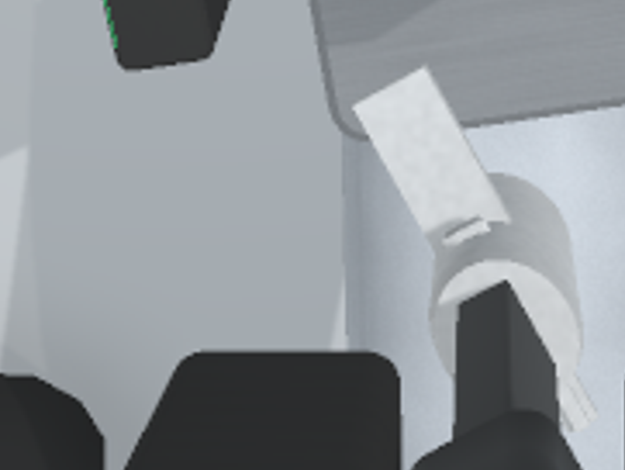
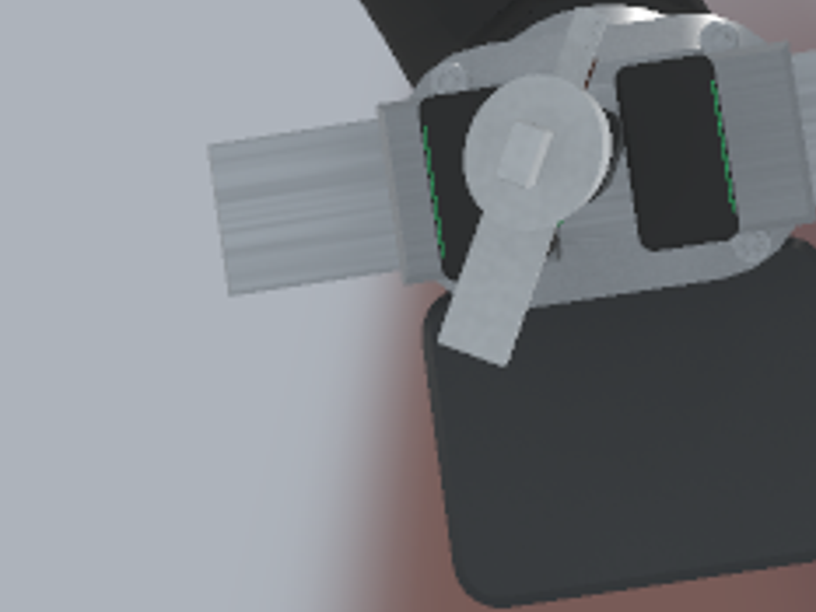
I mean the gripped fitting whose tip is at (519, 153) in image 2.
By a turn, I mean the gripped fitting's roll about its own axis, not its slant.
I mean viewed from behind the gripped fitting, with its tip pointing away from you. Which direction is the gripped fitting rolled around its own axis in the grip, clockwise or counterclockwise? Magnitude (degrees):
Counterclockwise, 28 degrees

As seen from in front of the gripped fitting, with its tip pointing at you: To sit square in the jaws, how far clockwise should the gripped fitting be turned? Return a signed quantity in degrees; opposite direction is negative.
-28

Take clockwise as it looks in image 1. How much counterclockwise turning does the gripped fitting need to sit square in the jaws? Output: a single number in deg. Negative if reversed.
-28

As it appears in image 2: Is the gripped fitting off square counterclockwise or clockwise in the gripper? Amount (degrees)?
Clockwise, 28 degrees
